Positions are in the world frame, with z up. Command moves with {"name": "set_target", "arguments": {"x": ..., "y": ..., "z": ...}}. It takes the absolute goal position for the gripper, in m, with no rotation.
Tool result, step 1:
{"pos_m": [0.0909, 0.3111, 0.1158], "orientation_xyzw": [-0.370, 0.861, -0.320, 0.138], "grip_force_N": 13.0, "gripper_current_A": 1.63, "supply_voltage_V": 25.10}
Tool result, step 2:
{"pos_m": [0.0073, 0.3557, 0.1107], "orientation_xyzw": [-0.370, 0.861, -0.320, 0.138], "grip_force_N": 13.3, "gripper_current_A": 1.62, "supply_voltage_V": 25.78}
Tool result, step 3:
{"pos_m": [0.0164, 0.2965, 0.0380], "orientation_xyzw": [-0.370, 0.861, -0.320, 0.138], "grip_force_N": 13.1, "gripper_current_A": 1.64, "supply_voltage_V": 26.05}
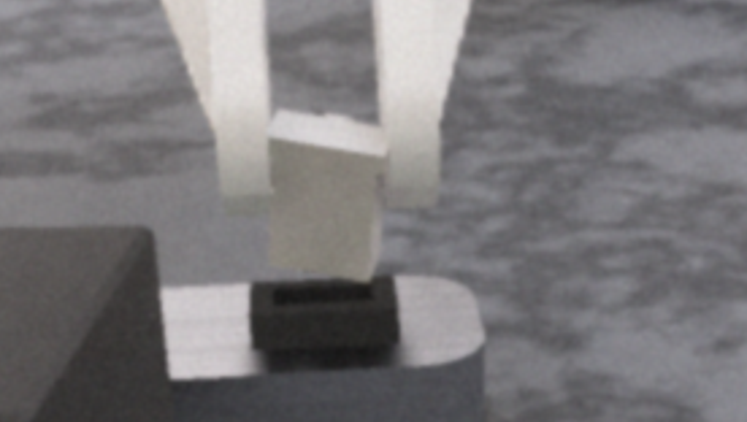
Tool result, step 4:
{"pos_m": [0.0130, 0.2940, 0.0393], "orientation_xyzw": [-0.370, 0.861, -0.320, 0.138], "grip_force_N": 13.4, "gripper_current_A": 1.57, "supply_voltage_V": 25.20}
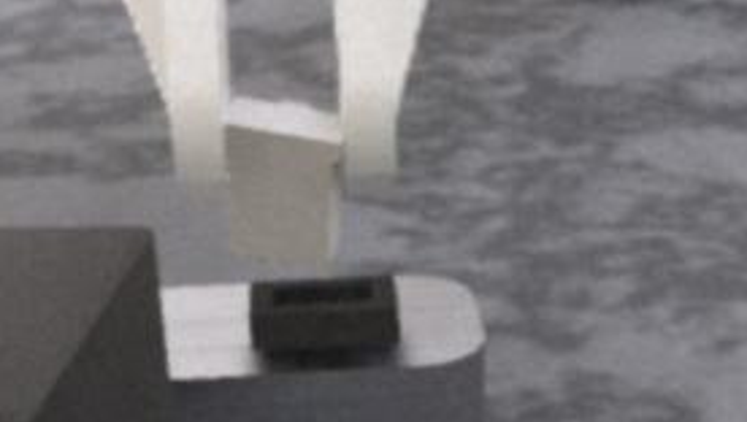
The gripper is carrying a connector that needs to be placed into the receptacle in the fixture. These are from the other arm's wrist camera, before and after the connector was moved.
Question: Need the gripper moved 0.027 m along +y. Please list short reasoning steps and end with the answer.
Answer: Now at [0.0130, 0.2940, 0.0393]
Move by [0.0000, 0.0270, 0.0000]
x: 0.0130 + 0.0000 = 0.0130
y: 0.2940 + 0.0270 = 0.3210
z: 0.0393 + 0.0000 = 0.0393
Final answer: {"name": "set_target", "arguments": {"x": 0.0130, "y": 0.3210, "z": 0.0393}}
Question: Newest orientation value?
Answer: [-0.370, 0.861, -0.320, 0.138]
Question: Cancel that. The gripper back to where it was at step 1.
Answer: {"name": "set_target", "arguments": {"x": 0.0909, "y": 0.3111, "z": 0.1158}}
